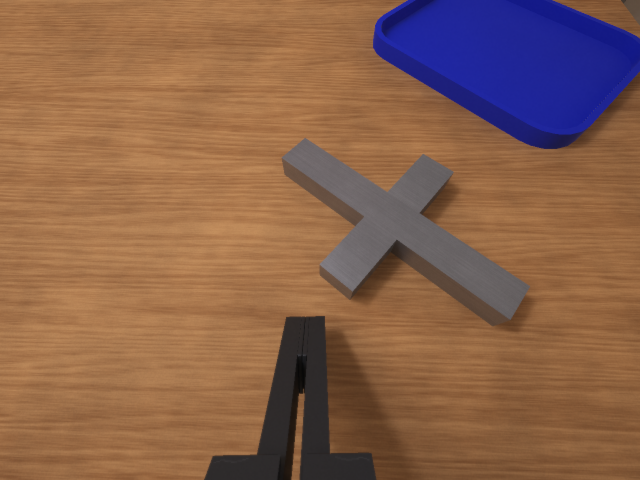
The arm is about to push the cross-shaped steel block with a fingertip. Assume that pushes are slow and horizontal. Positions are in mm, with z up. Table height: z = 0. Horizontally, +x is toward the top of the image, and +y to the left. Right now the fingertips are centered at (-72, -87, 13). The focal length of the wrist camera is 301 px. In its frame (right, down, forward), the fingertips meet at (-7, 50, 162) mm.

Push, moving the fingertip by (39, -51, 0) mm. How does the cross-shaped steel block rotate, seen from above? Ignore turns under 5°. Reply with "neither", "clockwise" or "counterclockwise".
counterclockwise

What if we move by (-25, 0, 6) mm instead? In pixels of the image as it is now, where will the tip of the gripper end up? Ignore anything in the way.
(304, 384)
